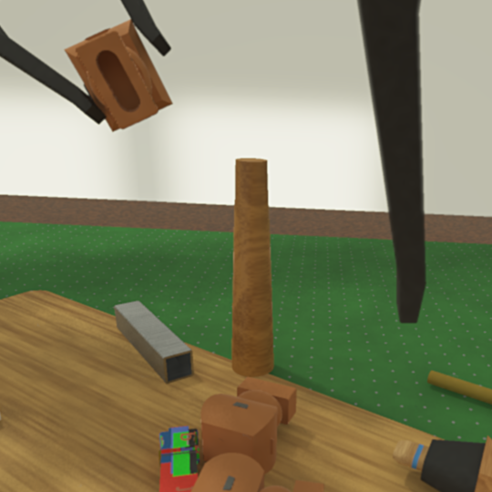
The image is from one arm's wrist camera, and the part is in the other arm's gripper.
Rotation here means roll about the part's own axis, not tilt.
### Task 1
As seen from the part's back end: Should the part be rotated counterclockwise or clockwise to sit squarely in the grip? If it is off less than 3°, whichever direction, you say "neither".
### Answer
Clockwise
